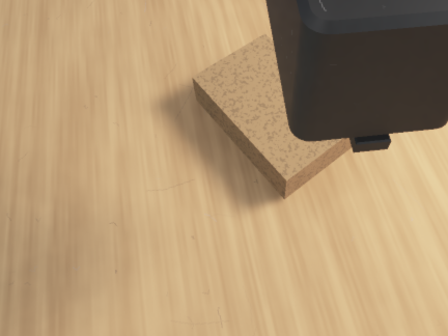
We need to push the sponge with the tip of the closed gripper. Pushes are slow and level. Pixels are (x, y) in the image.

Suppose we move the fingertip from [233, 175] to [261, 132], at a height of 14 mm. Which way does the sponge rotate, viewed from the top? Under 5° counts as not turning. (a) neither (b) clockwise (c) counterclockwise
a
